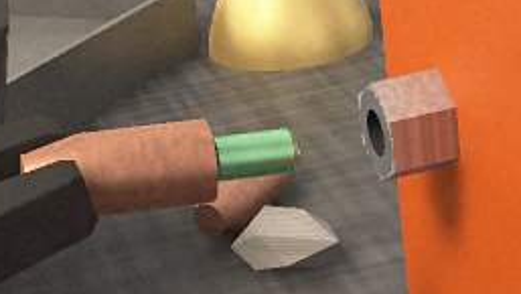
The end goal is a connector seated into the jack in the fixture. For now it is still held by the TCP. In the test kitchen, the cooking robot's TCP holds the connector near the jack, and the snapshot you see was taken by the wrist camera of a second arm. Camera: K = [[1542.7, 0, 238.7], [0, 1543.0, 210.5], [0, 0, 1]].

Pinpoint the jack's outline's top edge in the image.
(370, 109)
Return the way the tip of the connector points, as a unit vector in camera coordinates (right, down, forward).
[0.97, -0.13, 0.21]
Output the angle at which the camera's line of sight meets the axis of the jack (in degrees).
73°
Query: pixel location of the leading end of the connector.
(294, 149)
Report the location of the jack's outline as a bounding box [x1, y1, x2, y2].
[367, 109, 385, 156]
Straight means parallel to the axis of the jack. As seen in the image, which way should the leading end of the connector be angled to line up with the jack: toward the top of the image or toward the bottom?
top
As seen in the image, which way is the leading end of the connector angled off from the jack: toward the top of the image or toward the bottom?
bottom
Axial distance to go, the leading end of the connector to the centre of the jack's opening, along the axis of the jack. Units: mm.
9 mm
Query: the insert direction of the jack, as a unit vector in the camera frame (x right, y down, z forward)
[0.95, -0.22, 0.20]
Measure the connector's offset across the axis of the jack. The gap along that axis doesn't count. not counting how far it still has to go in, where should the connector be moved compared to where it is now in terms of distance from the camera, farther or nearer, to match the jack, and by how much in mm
nearer, 5 mm
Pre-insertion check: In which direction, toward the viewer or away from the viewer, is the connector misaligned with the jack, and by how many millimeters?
Away from the viewer, 5 mm
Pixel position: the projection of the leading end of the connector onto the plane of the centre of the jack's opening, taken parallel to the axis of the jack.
(364, 133)
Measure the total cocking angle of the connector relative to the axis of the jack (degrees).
6°
